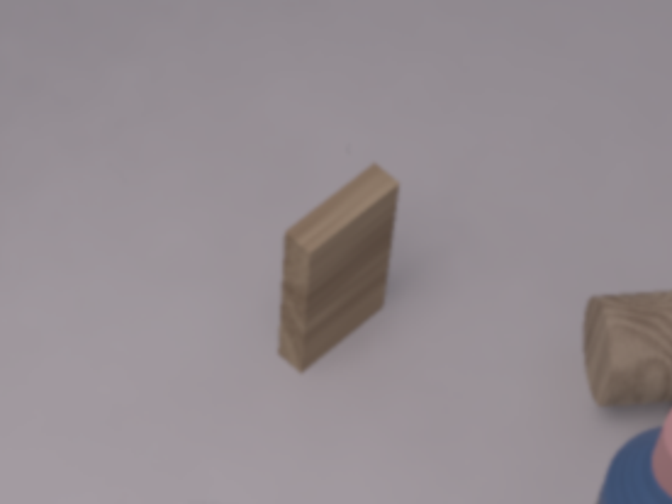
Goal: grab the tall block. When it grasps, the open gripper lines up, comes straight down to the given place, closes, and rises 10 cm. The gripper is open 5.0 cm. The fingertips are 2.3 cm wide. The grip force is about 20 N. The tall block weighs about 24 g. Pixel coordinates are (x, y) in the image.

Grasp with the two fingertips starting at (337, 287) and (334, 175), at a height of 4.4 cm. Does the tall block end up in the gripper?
No
